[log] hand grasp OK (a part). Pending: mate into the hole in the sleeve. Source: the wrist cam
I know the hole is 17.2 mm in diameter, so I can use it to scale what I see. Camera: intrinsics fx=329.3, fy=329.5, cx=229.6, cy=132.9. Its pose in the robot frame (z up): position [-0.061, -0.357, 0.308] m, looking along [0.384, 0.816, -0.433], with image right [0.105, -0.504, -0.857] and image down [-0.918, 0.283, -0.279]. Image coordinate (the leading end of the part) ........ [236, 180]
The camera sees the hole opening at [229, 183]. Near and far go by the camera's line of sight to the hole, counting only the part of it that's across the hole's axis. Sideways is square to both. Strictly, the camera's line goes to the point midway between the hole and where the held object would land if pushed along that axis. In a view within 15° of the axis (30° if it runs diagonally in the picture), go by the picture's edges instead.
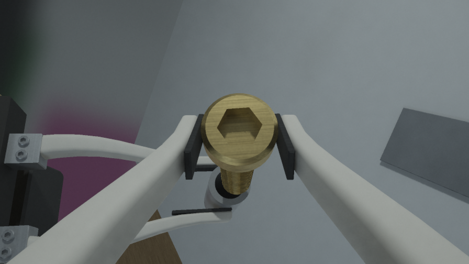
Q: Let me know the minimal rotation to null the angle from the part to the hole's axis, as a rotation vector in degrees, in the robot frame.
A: [7, 1, 2]
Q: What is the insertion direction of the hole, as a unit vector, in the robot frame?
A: [0.00, 0.92, -0.40]
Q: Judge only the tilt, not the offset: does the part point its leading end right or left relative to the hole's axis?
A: Right
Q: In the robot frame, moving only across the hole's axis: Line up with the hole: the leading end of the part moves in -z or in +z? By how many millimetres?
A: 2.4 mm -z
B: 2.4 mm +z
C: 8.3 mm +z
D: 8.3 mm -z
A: B
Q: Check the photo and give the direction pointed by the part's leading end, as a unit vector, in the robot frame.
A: [0.05, 0.86, -0.51]
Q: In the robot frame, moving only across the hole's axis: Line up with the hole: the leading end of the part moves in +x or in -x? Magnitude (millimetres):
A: -x, 0.2 mm
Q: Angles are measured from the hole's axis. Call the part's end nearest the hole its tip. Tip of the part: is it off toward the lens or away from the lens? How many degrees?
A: Away from the lens, 5°
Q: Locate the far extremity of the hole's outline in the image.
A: [237, 171]
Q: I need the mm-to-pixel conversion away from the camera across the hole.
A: 1.7
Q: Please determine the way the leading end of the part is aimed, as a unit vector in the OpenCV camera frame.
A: [0.01, 0.34, 0.94]
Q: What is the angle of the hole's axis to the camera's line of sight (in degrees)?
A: 15°
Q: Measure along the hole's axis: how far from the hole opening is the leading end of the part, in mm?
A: Can't tell exactly when looking along the axis: roughly 0 to 16 mm. A side view would help.
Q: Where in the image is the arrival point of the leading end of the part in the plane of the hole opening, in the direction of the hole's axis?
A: [234, 183]
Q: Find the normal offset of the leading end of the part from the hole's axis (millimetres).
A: 2.6 mm
